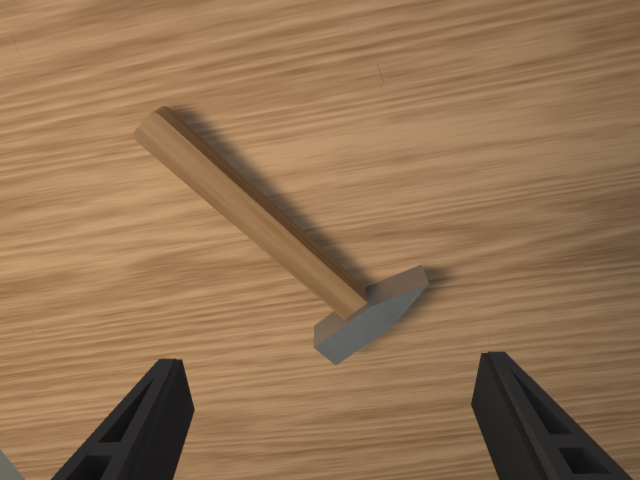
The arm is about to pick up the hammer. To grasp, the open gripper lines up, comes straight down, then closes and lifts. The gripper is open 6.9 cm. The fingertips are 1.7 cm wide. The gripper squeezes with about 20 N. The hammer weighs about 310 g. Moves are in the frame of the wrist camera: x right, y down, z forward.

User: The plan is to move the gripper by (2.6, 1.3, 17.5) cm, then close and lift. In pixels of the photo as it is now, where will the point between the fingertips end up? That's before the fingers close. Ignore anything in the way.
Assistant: (364, 313)

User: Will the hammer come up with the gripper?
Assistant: Yes.

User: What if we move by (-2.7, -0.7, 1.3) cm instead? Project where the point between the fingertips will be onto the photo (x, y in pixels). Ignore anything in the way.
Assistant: (232, 341)
